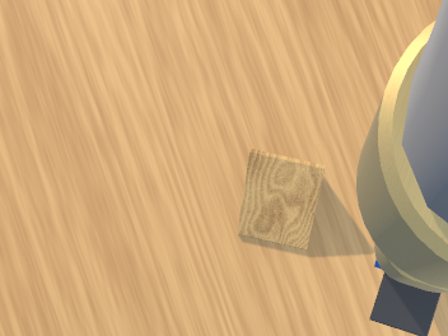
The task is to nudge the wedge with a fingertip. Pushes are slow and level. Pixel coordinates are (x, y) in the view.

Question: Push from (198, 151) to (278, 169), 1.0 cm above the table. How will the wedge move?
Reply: It slides, and turns clockwise by about 20° (seen from above).
